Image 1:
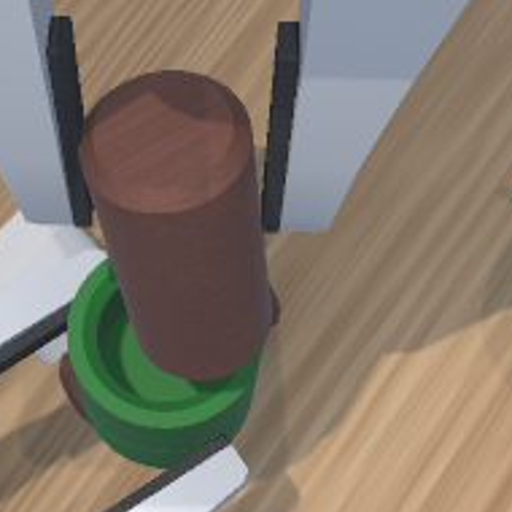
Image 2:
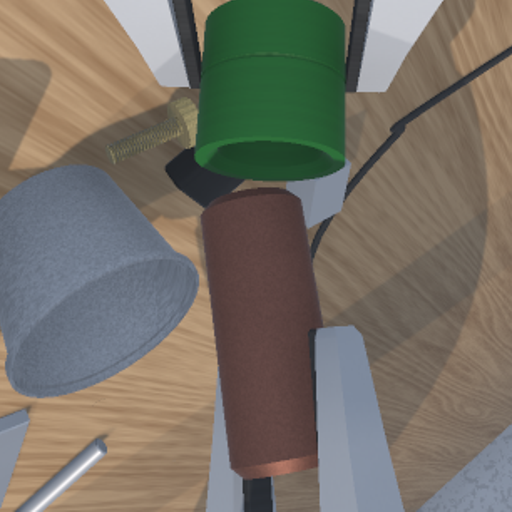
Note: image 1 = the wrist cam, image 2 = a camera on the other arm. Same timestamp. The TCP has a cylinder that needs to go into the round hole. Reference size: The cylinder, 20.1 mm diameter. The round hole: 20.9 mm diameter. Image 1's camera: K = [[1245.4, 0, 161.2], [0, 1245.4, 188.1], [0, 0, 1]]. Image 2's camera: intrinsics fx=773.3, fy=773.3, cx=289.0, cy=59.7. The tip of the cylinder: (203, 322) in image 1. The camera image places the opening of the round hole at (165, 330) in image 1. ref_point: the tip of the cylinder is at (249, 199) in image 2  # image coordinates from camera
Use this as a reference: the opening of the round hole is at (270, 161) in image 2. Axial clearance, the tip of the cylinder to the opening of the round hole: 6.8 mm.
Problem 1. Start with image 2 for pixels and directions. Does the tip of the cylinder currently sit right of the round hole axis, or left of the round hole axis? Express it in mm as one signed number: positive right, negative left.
-4

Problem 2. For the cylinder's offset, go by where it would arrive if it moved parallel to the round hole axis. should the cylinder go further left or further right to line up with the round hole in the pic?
further right

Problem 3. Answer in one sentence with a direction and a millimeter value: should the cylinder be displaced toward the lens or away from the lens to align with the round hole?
It should be displaced 4 mm toward the lens.

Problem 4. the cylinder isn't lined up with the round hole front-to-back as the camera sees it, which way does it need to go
forward, toward the camera

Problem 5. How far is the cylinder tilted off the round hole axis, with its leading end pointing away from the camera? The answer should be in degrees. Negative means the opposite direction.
1

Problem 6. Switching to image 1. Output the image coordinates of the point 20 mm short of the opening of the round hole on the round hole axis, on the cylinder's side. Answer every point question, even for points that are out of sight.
(163, 285)

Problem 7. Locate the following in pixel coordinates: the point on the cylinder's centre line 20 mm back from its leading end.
(188, 253)

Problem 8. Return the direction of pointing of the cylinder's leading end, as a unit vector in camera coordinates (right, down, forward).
[0.12, 0.55, 0.83]

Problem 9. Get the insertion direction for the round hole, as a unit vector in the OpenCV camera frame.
[0.02, 0.41, 0.91]

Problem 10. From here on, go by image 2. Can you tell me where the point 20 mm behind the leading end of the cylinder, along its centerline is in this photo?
(265, 303)

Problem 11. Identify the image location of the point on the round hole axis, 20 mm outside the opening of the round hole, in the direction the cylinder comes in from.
(266, 264)

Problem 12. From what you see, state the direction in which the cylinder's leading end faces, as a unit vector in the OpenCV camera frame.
[-0.17, -0.90, 0.41]

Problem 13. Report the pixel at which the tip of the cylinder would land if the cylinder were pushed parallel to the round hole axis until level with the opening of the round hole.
(251, 166)

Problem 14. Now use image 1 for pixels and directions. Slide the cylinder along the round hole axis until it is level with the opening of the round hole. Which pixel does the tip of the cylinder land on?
(202, 336)

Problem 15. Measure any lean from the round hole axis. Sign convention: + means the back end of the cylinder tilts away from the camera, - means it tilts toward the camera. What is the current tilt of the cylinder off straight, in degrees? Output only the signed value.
+9

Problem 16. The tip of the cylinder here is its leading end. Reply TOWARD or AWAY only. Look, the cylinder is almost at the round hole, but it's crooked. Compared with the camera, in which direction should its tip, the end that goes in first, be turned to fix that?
AWAY
